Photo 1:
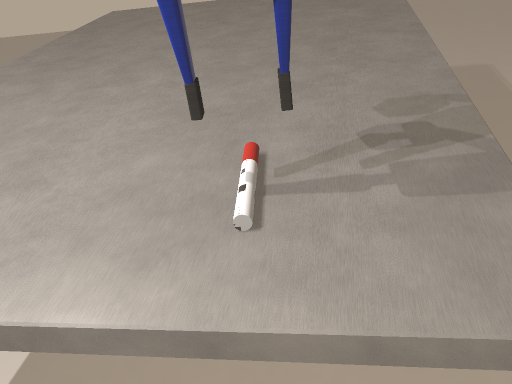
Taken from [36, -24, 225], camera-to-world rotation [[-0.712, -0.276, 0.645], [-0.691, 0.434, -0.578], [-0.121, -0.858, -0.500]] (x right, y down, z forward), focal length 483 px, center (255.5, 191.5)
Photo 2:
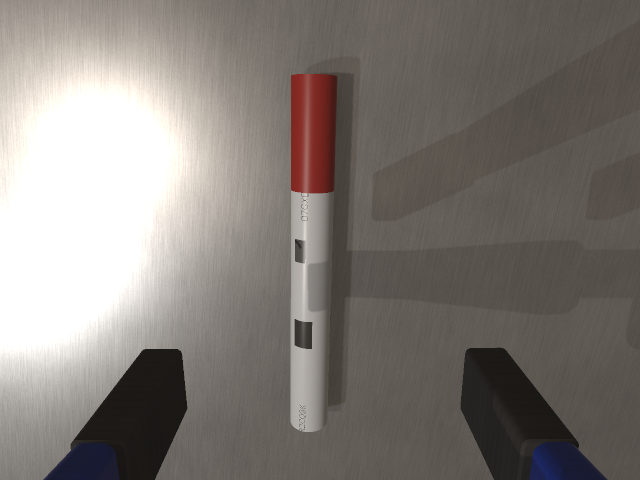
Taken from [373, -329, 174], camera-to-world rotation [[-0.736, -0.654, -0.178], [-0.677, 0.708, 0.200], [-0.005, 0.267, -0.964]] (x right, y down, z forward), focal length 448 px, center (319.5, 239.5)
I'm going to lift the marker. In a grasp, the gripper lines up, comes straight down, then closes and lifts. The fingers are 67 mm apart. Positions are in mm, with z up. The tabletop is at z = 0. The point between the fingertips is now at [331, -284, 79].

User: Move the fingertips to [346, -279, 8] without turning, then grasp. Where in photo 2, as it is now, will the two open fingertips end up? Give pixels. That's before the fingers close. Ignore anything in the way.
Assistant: [199, 263] and [371, 262]

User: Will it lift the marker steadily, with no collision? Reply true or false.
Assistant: true
